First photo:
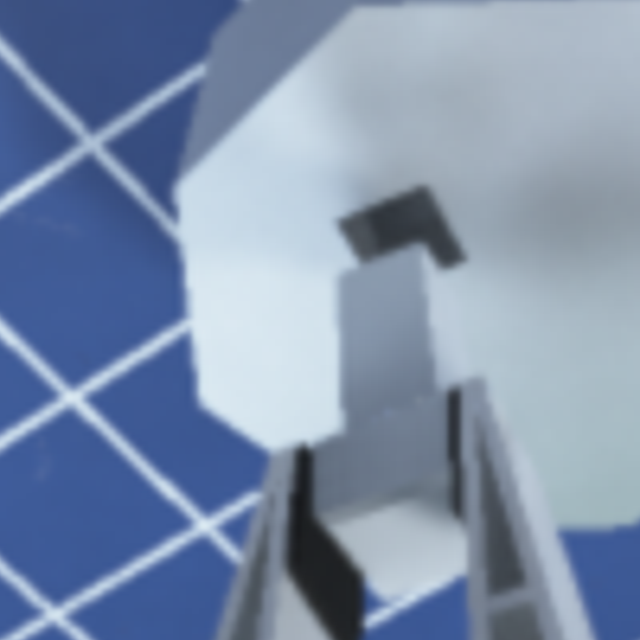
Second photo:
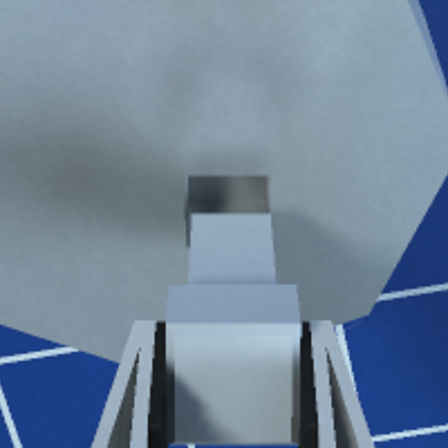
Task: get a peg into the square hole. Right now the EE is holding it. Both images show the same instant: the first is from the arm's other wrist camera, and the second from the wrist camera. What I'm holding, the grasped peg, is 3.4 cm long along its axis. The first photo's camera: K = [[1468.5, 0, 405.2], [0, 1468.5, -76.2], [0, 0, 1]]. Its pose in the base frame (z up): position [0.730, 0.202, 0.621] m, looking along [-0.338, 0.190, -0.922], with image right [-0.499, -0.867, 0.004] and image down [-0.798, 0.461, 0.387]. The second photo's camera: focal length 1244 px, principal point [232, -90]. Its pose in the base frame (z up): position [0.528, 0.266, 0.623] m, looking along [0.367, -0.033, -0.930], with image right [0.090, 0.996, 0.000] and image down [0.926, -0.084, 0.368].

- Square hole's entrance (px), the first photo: [401, 241]
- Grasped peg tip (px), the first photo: [397, 288]
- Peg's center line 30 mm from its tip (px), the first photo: [417, 506]
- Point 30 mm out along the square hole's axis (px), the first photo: [402, 407]
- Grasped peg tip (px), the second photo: [231, 250]
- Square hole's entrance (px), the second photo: [227, 212]
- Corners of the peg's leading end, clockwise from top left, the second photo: [191, 214], [270, 213], [270, 285], [192, 286]
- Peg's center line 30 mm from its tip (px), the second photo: [232, 369]
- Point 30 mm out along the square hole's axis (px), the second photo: [226, 353]
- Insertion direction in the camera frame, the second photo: [0.00, -0.37, 0.93]
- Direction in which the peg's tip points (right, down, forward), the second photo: [-0.01, -0.20, 0.98]
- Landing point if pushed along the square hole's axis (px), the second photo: [231, 211]
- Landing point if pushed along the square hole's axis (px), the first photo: [397, 242]
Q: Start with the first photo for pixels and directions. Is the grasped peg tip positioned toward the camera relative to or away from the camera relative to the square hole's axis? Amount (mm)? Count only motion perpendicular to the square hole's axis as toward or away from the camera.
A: Away, 0.3 mm
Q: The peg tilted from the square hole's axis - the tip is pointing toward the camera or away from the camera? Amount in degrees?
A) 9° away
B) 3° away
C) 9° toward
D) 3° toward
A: C
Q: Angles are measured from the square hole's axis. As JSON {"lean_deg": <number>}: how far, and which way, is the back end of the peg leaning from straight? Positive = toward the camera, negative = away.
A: {"lean_deg": -9}
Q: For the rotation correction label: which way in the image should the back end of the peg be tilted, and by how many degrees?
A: Left, 4°
